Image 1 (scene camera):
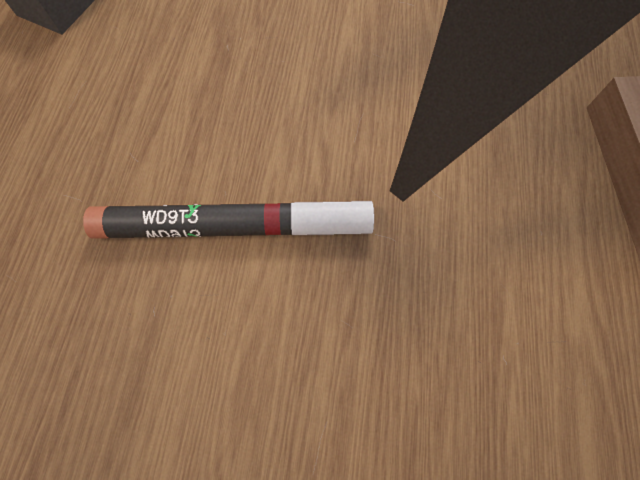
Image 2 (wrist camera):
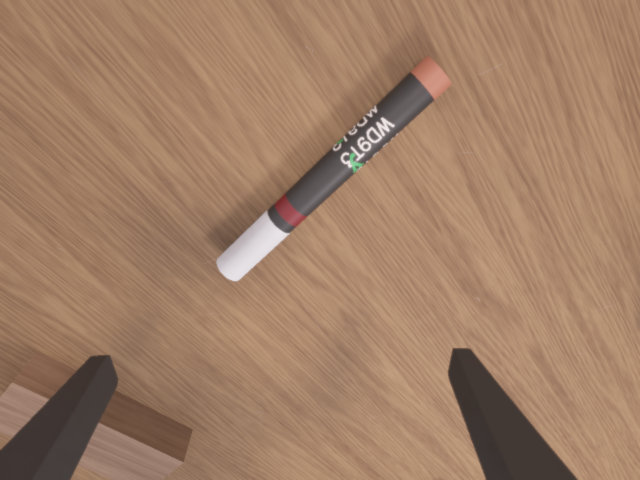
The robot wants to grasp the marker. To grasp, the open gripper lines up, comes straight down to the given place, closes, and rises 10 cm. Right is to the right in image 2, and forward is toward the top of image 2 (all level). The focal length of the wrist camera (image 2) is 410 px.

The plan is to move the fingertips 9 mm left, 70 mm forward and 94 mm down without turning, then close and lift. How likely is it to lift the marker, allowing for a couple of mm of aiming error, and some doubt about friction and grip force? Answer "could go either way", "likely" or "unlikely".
unlikely

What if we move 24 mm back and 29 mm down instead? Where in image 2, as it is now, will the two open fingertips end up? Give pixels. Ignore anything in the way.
(158, 354) and (420, 349)

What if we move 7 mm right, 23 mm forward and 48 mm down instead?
(169, 230) and (440, 226)

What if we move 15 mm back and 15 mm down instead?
(142, 365) and (431, 359)

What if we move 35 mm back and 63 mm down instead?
(185, 320) and (400, 316)
